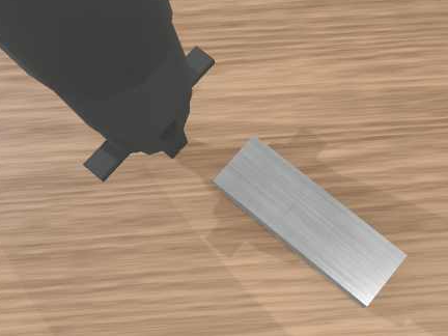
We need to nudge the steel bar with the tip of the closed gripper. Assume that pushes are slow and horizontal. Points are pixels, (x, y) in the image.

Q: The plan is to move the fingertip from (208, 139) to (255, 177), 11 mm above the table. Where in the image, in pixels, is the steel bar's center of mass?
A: (307, 220)

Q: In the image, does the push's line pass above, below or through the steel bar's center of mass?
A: Through it

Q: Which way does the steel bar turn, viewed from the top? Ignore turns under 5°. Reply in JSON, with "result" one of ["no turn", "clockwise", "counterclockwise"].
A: {"result": "no turn"}
